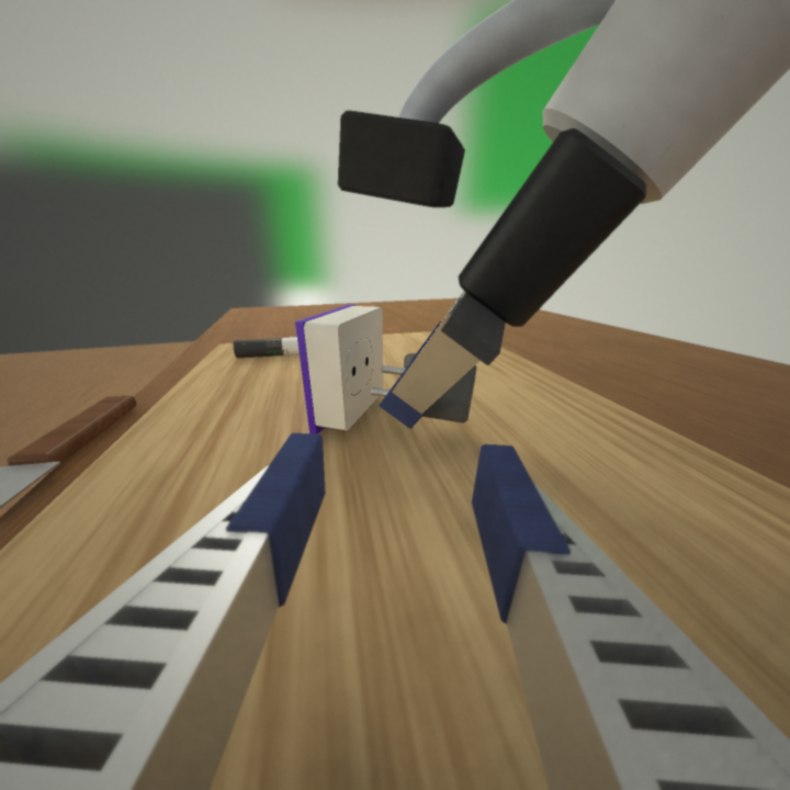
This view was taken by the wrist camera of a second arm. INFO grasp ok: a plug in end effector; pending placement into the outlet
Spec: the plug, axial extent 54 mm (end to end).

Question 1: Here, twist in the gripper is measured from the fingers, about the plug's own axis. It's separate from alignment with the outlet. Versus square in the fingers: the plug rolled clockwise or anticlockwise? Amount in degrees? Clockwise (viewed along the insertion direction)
15° anticlockwise
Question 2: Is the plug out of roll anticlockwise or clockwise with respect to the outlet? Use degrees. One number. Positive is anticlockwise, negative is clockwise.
22
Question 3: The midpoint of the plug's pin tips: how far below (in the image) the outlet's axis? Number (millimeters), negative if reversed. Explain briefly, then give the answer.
Tip at [377, 379], outlet at [360, 366]
Gap along the axis ≈ 12.4 mm
Pushed straight in, it lands at [357, 377]
Its miss has a component of 11.6 px toward the bottom of the picture
Scale that way ≈ 1.7 px/mm
Offset = 11.6 / 1.7 = 6.8 mm
Answer: 6.8
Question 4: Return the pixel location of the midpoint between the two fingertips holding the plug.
[410, 390]
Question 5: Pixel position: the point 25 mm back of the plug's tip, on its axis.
[419, 385]
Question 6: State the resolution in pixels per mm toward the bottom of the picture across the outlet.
1.7
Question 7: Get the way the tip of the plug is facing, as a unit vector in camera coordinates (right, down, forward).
[-0.95, -0.14, 0.27]
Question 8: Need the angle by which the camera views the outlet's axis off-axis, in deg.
67
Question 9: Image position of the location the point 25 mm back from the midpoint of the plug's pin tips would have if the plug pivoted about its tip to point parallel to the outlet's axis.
[419, 384]
